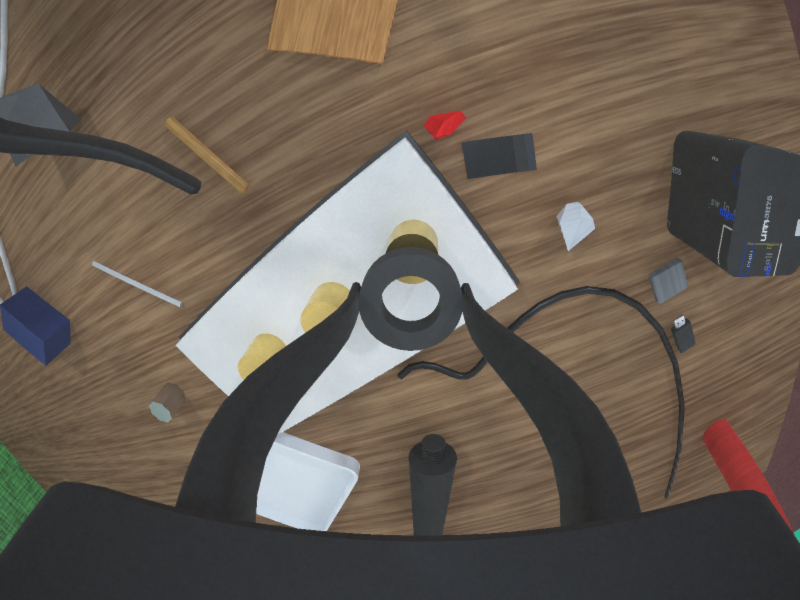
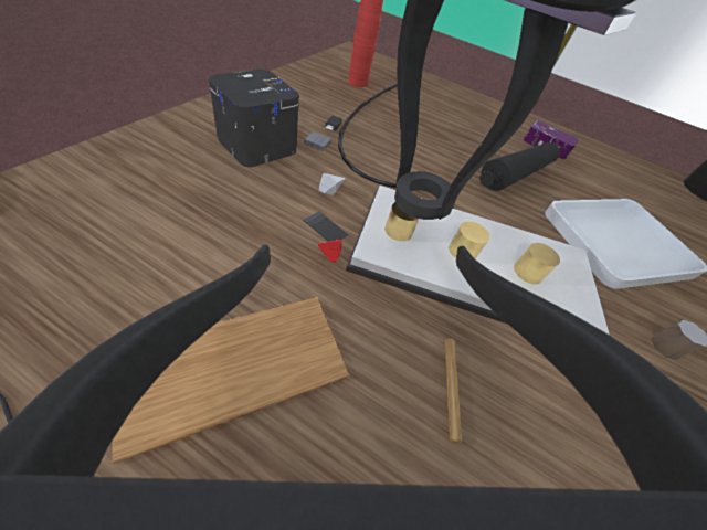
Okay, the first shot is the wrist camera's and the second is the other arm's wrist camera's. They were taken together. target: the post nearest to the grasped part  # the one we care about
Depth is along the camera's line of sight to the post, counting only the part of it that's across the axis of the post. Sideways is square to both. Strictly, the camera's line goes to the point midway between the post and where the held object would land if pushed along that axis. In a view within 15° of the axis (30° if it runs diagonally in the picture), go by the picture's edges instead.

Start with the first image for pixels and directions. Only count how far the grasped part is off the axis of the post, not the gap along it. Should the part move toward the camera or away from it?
toward
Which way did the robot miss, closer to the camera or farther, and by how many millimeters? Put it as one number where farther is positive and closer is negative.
+14.2 mm
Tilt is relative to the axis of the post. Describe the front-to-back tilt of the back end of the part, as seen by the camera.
Leaning toward the camera
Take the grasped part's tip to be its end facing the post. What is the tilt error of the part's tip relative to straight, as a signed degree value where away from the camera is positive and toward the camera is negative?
+4.6°
